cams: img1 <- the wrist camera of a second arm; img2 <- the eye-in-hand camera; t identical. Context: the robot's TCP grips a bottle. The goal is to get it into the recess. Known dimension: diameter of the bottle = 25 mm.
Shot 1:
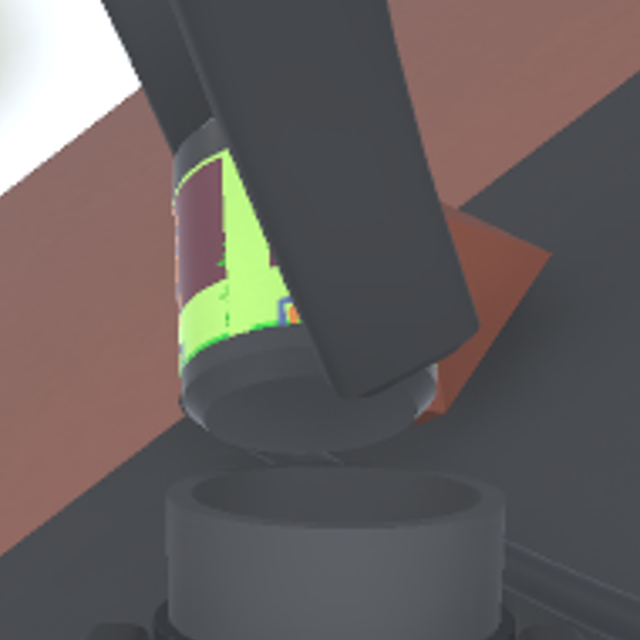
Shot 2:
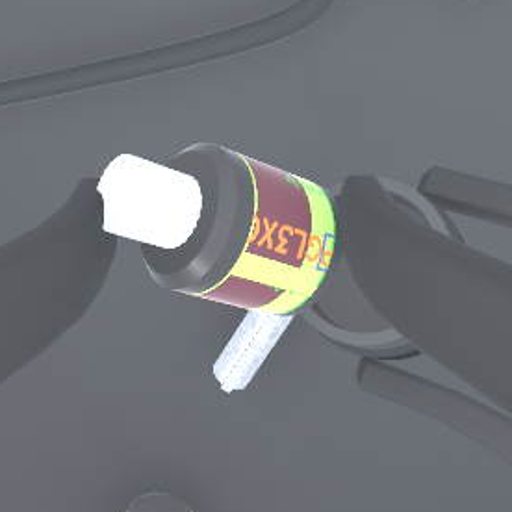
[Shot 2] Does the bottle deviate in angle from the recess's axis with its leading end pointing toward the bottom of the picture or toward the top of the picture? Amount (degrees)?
7 degrees down

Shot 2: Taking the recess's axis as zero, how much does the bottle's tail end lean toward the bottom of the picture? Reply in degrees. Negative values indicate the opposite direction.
-7

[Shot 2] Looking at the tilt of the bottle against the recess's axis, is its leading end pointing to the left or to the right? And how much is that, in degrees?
29 degrees right

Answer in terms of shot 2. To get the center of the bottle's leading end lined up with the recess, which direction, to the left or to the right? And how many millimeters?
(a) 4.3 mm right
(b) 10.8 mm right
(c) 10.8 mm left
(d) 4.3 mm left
b

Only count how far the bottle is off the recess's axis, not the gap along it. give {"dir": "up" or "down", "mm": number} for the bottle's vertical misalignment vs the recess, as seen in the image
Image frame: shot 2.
{"dir": "up", "mm": 1.4}

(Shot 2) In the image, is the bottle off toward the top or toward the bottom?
Top

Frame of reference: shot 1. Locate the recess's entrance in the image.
[336, 492]

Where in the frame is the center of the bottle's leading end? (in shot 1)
[310, 417]

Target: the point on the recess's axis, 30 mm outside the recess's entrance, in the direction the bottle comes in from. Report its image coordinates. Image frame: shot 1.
[341, 150]

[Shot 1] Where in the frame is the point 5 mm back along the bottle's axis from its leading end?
[308, 369]

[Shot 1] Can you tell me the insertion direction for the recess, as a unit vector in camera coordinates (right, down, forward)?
[-0.02, 0.95, 0.32]

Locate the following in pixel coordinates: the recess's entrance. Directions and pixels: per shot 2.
[364, 259]

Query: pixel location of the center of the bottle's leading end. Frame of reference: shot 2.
[300, 250]

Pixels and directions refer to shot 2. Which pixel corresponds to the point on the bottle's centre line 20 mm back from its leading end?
[216, 224]

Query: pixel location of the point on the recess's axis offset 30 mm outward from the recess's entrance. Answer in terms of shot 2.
[324, 228]

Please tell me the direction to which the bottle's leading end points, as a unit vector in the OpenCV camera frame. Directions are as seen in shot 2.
[0.75, 0.26, 0.61]

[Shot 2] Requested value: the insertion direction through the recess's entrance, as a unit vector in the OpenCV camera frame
[0.35, 0.21, 0.91]

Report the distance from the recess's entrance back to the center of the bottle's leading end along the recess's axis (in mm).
5.3

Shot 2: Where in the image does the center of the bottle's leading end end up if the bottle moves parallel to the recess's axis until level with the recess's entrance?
[307, 255]

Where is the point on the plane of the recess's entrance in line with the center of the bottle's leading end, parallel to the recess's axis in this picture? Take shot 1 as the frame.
[310, 471]

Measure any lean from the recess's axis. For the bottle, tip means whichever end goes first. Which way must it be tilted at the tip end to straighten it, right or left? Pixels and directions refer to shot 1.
left
